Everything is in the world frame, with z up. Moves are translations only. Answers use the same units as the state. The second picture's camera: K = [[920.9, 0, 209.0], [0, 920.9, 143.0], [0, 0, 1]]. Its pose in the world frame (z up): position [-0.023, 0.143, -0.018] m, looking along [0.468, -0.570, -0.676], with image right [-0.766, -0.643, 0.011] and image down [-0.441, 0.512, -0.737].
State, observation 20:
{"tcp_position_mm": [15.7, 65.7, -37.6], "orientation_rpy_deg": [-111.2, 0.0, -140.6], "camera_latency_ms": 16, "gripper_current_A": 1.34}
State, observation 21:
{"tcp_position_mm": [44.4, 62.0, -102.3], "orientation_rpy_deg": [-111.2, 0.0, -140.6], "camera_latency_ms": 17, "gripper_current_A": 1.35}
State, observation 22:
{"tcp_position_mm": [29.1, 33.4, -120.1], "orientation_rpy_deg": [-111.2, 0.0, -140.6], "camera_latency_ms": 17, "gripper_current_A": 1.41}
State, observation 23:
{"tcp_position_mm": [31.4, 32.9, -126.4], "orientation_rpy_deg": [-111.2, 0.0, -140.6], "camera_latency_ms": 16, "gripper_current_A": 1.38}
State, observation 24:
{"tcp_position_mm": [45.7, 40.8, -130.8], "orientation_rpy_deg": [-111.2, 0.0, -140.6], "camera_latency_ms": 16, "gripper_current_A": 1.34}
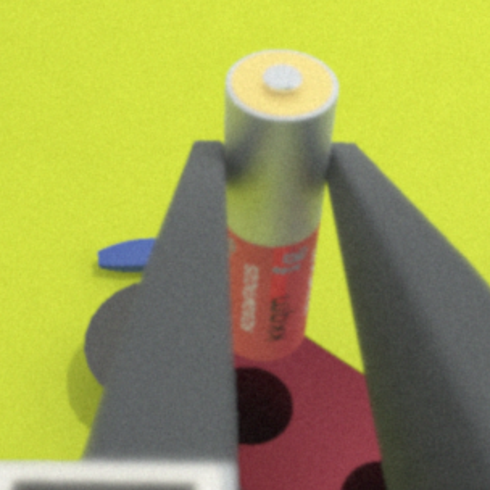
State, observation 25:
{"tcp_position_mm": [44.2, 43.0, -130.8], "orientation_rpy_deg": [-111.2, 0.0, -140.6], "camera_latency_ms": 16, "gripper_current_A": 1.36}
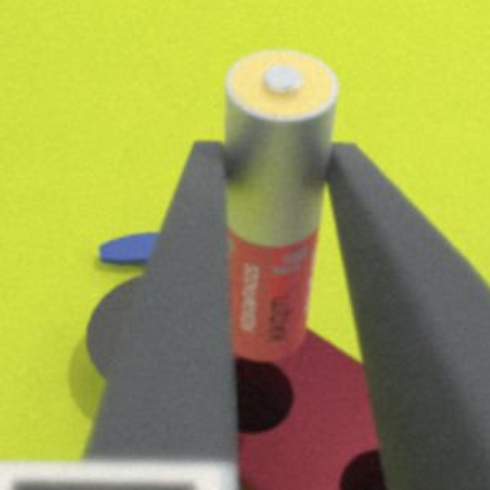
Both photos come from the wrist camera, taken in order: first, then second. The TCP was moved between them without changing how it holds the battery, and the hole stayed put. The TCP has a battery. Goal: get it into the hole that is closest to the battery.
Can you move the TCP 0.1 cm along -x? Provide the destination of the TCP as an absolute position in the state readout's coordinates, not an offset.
[43.2, 43.0, -130.8]
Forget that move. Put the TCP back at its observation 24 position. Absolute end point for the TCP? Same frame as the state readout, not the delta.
[45.7, 40.8, -130.8]
